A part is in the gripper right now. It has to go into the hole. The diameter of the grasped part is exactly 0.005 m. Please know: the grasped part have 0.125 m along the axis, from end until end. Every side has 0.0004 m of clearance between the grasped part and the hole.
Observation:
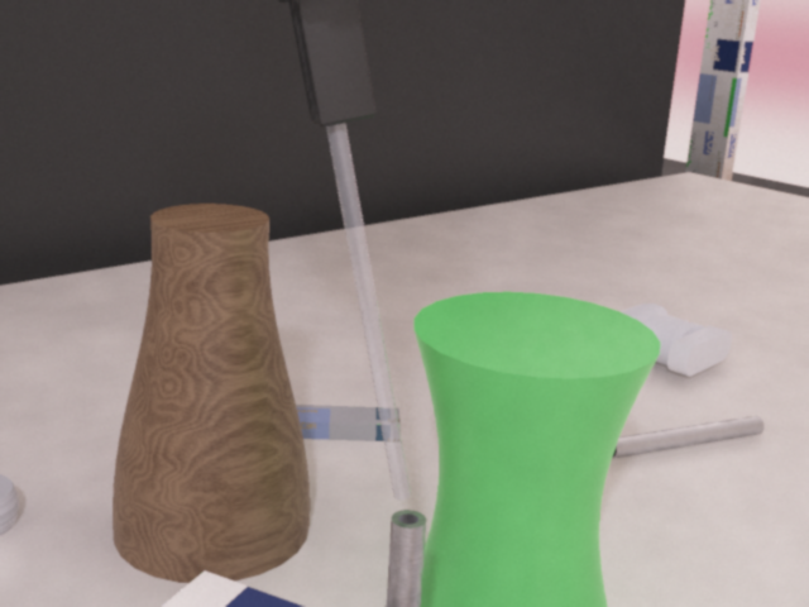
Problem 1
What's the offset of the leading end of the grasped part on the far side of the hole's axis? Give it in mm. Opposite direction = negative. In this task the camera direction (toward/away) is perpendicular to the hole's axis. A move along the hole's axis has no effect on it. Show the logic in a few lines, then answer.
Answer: Tip at (402, 495), hole at (408, 518)
Gap along the axis ≈ 5.9 mm
Pushed straight in, it lands at (401, 514)
Its miss has a component of 4.3 px to the far side
Scale that way ≈ 1.82 px/mm
Offset = 4.3 / 1.82 = 2.4 mm
Answer: +2.4
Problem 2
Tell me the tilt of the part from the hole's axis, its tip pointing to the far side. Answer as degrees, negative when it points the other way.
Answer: 0
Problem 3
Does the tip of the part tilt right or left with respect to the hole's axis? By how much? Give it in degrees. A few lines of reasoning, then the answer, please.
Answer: Tip at (402, 495)
50 mm back along its center line: (373, 332)
If it were straight, that would be at (412, 331)
The difference has a component of 39.3 px left
At about 3.72 px/mm, that's 39.3 / 3.72 = 10.6 mm
Its top leans asin(10.6 / 50) = 12° that way, so its tip points right
Answer: 12° right
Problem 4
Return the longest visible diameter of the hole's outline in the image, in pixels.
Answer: 20
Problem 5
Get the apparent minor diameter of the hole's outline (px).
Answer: 10
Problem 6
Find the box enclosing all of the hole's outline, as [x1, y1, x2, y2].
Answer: [398, 513, 418, 524]
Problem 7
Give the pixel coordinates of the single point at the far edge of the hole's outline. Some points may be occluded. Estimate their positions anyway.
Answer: (409, 513)
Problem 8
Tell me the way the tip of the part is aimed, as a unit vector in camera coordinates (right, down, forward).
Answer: [0.16, 0.94, 0.30]
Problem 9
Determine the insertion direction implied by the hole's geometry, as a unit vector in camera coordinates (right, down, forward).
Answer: [-0.05, 0.95, 0.32]
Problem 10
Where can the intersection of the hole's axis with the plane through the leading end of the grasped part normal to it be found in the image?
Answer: (409, 500)
